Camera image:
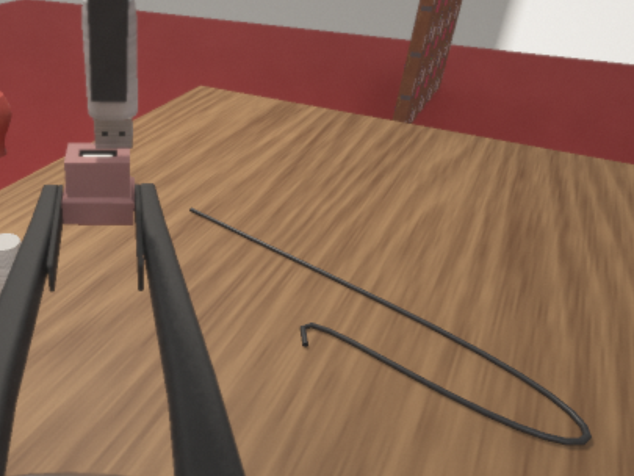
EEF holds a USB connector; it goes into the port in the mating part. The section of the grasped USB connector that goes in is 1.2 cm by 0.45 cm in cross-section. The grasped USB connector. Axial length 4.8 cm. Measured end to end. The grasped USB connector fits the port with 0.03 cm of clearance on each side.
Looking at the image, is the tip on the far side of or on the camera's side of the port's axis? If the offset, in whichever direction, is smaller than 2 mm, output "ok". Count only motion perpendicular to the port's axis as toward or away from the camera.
ok
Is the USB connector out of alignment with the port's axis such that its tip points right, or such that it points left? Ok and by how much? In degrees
right, 1°
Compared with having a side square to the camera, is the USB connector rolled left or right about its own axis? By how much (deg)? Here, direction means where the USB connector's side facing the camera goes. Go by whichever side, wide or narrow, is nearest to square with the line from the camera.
left, 3°
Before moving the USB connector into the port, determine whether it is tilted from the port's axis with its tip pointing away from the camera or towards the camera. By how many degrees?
away, 6°
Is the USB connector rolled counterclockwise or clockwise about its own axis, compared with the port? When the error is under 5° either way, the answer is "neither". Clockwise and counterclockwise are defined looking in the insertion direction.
neither
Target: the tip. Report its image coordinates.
[114, 145]
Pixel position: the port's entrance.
[98, 152]
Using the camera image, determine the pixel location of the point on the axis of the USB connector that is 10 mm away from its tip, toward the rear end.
[113, 118]
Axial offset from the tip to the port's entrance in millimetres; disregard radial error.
3.1 mm
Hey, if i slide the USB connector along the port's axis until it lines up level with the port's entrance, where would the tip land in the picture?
[114, 153]
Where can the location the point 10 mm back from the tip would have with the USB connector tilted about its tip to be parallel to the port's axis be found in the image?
[113, 116]
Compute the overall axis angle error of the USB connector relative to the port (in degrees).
6°
